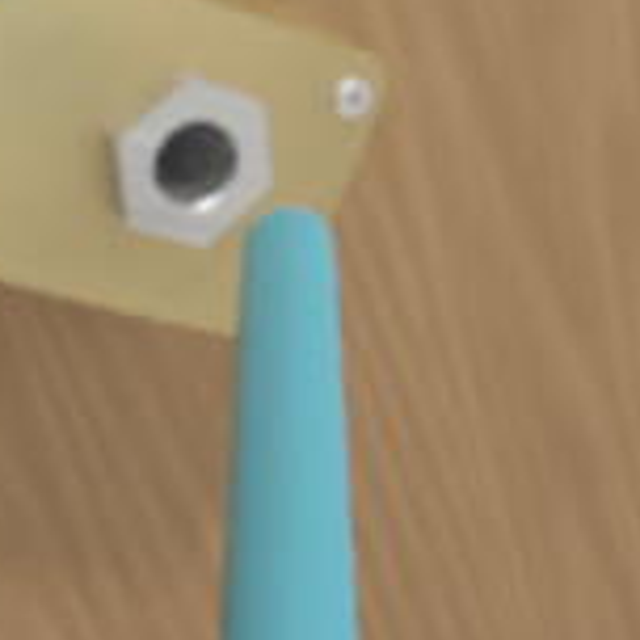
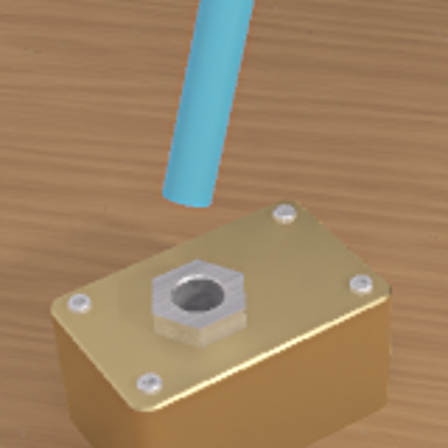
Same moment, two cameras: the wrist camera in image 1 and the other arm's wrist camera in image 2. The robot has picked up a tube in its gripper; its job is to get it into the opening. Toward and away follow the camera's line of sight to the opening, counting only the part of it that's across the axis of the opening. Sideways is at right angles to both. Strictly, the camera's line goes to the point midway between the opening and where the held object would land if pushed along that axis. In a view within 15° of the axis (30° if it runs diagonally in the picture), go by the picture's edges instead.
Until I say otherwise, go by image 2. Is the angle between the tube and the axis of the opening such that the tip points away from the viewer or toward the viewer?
Toward
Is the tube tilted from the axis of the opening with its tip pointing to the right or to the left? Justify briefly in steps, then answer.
Tip at (186, 198)
30 mm back along its center line: (219, 37)
If it were straight, that would be at (173, 57)
The difference has a component of 48.4 px to the right
At about 5.74 px/mm, that's 48.4 / 5.74 = 8.4 mm
Its back end leans asin(8.4 / 30) = 16° that way, so its tip points to the left
Final answer: Left
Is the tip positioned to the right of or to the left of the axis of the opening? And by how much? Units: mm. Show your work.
Tip at (186, 198), opening at (198, 293)
Gap along the axis ≈ 22.9 mm
Pushed straight in, it lands at (195, 291)
Its miss has a component of 3.3 px to the left
Scale that way ≈ 5.1 px/mm
Offset = 3.3 / 5.1 = 0.6 mm
Final answer: 0.6 mm left
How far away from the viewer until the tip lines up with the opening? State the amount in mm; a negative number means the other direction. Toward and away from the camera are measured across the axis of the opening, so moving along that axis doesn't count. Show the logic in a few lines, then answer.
Image 2: tip at (186, 198), opening at (198, 293)
Image 1: tip at (286, 248), opening at (196, 165)
Let g be the gap along the axis, d the offset away from image 2's camera, and s the offset to the right in image 2
s ≈ -0.6 mm
In image 2 it looks 17.7 mm out along the axis: 0.75 g + 0.66 d = 17.7
In image 1 it looks 0.7 mm across the axis (down is positive): 0.99 d - 0.14 s = 0.7
Solving: g = 23.1 mm, d = 0.6 mm
Final answer: -0.6
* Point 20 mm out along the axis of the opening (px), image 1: (275, 230)
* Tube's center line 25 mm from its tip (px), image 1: (286, 362)
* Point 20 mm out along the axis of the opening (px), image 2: (191, 212)
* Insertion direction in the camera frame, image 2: [0.03, 0.68, 0.73]
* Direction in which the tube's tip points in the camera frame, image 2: [-0.22, 0.89, 0.40]
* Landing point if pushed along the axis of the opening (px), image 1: (195, 172)
